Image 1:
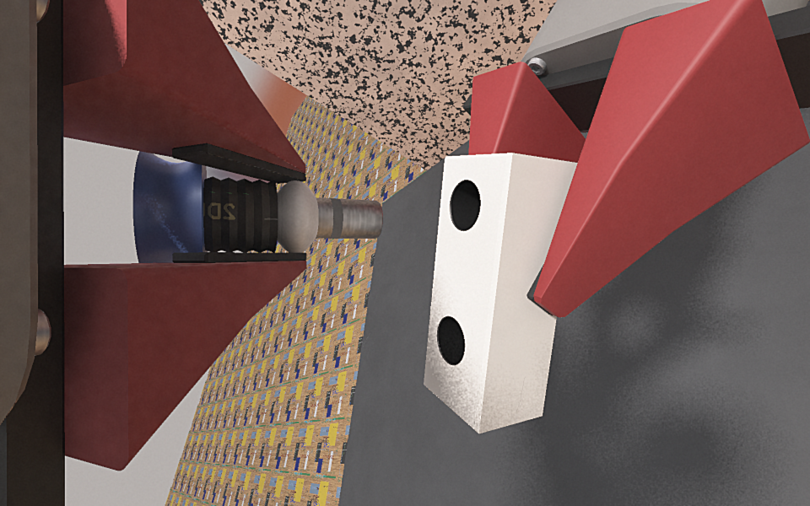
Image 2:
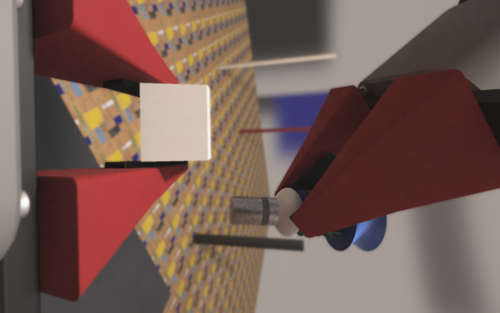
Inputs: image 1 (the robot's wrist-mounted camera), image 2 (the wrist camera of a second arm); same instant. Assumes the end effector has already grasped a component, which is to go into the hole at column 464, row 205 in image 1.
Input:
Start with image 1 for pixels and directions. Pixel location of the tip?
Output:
(376, 219)
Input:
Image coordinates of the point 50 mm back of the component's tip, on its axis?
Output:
(161, 213)
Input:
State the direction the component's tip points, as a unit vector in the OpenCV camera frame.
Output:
[0.92, -0.01, 0.40]
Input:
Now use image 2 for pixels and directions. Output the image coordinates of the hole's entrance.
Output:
(210, 130)
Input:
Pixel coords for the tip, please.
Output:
(231, 210)
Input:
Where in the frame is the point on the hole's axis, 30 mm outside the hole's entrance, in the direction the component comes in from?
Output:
(296, 130)
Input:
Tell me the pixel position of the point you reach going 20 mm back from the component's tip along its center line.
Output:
(283, 211)
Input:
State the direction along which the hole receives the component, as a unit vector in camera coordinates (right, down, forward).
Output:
[-0.99, 0.02, -0.16]
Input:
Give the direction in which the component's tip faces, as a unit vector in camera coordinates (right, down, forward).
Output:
[-0.98, -0.07, -0.18]
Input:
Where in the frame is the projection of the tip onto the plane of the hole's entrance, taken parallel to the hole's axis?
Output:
(211, 211)
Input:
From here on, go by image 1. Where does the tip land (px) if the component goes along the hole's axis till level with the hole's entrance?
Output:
(400, 220)
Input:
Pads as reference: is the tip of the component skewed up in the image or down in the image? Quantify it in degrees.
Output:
0°
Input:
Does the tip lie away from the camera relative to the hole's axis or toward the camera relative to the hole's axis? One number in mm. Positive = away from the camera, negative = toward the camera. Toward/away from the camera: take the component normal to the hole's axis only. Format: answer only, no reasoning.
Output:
+28.9
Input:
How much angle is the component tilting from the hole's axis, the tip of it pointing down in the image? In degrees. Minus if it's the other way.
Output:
-1
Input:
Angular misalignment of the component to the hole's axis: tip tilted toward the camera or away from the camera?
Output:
toward
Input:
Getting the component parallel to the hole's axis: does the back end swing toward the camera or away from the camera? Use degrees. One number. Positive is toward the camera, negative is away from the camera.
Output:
+5
